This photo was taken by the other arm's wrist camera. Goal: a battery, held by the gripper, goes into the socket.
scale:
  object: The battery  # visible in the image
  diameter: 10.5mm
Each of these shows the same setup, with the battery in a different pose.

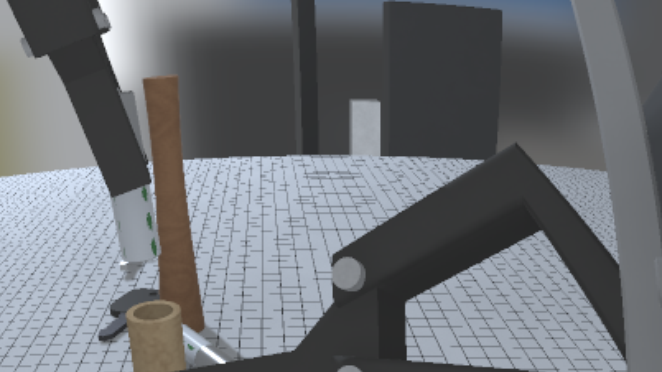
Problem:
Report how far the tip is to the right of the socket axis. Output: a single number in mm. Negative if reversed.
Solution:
-1.4
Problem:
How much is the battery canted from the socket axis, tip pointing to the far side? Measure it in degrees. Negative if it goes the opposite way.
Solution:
-2
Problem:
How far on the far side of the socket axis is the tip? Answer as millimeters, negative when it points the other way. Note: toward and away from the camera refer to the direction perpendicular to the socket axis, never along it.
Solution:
0.6
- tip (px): (141, 256)

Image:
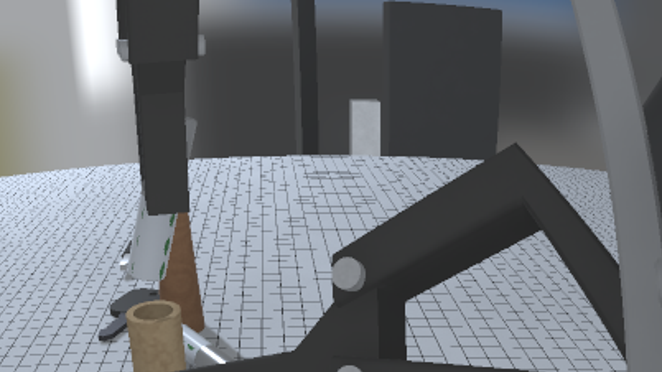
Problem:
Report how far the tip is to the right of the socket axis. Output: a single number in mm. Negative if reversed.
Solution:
-0.9
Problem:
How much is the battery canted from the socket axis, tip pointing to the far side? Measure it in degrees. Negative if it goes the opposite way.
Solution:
0
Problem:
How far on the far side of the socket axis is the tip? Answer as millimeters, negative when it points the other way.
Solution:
2.2
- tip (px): (145, 274)
